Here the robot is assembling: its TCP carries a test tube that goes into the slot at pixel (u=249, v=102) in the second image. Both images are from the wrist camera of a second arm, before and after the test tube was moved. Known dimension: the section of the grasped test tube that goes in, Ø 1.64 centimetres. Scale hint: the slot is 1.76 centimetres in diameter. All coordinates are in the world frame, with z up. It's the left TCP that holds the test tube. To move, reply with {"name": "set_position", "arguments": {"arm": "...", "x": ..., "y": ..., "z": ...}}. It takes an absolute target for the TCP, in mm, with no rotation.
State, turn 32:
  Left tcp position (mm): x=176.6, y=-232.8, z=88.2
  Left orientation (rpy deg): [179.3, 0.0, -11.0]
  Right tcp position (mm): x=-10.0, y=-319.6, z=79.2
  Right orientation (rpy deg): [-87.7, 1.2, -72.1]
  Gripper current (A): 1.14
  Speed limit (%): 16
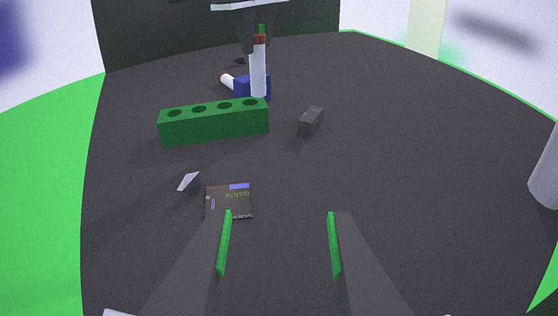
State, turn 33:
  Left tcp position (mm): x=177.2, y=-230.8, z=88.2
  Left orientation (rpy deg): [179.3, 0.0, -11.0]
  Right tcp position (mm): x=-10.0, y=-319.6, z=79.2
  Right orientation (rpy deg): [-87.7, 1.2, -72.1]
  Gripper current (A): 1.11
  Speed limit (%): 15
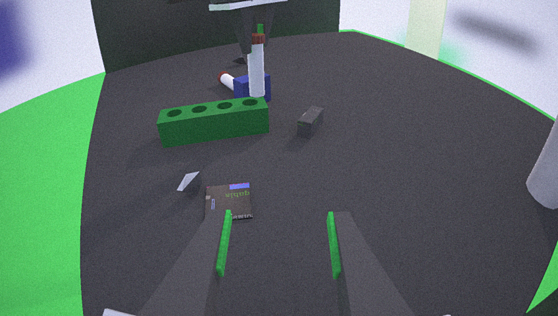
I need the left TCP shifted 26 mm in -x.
{"name": "set_position", "arguments": {"arm": "left", "x": 151.2, "y": -230.8, "z": 88.2}}
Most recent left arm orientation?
[179.3, 0.0, -11.0]
